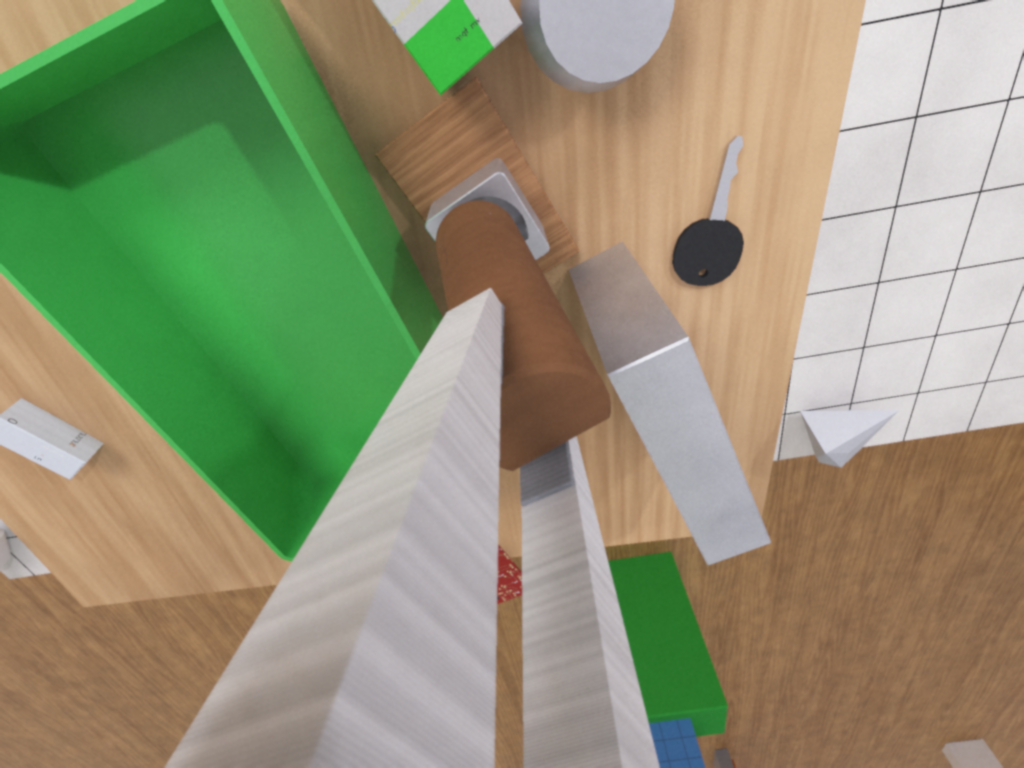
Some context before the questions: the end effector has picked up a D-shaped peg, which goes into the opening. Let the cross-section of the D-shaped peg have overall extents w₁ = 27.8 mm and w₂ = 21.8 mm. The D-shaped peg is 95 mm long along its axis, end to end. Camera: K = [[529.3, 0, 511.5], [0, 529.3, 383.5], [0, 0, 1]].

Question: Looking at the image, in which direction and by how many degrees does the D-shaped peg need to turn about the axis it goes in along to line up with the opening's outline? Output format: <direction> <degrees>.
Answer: counterclockwise 2

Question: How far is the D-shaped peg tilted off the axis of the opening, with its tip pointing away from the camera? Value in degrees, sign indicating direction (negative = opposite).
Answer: -3

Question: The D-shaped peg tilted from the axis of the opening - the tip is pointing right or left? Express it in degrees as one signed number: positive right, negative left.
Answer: -8

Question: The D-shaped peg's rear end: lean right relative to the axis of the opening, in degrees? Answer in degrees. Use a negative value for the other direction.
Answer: 8

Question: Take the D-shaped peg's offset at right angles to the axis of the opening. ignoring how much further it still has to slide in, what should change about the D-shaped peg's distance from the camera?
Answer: make it farther

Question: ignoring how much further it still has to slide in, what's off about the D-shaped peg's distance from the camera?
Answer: it's too close

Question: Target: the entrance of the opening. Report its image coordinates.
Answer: (488, 237)

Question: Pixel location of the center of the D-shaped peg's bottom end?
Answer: (477, 241)

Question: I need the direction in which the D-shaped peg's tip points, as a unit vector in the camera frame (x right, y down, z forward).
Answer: [-0.19, -0.59, 0.79]

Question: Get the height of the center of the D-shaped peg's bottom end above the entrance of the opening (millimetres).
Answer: 7.6

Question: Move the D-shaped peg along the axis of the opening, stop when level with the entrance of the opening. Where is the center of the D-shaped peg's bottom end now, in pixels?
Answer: (477, 234)

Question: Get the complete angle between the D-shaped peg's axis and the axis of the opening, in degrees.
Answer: 9
